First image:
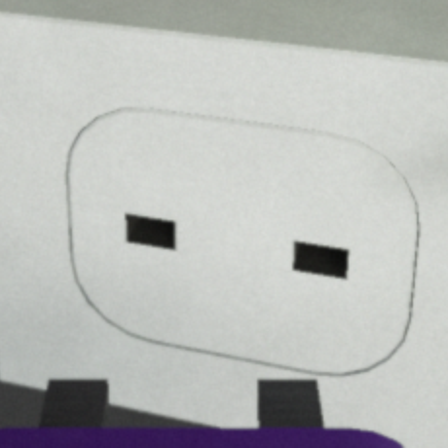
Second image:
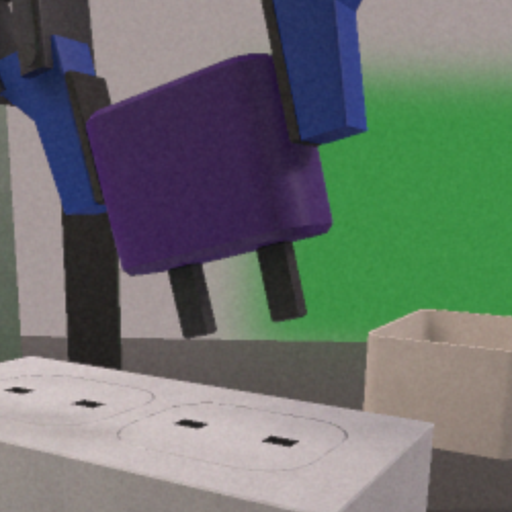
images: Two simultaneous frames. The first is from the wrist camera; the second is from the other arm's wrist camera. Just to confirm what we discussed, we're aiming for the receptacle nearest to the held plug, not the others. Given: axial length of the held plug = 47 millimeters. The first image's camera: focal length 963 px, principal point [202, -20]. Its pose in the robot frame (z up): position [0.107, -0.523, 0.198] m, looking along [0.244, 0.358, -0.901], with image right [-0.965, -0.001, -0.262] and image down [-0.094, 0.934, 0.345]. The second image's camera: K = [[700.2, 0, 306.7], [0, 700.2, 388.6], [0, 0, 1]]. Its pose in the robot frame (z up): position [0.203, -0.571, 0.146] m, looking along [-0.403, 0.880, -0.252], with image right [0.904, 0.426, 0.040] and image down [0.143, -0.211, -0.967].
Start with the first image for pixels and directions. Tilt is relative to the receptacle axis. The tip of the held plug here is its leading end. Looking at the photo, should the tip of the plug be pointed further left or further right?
It should be pointed further right.
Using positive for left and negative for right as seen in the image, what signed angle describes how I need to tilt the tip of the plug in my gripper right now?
-14.2°
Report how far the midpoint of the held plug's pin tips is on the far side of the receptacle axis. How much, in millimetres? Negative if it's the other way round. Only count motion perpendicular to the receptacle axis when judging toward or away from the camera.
2.7
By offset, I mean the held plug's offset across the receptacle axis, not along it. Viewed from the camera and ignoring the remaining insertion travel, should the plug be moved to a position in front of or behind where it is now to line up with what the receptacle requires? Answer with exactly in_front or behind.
in_front
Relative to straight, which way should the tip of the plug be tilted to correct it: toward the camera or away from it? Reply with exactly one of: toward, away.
toward
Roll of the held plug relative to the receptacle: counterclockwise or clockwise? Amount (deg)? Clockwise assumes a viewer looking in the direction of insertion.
Counterclockwise, 0.2 degrees
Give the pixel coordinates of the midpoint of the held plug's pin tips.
[183, 390]
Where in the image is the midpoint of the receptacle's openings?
[233, 245]
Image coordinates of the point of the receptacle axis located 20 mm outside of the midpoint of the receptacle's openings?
[190, 356]
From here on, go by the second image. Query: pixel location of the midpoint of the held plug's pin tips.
[243, 328]
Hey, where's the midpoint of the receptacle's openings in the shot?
[234, 432]
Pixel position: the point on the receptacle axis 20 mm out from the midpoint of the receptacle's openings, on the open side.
[235, 339]
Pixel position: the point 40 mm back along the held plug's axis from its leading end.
[199, 131]
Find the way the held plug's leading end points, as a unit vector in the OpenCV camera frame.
[0.21, 0.97, 0.15]
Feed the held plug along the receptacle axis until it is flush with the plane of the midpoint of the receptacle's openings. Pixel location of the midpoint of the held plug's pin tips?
[242, 429]
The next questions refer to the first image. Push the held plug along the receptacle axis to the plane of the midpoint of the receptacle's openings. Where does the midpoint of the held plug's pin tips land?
[231, 263]
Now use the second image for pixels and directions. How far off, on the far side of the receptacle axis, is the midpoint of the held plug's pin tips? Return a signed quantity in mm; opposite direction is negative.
2.3
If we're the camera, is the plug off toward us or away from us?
away from us
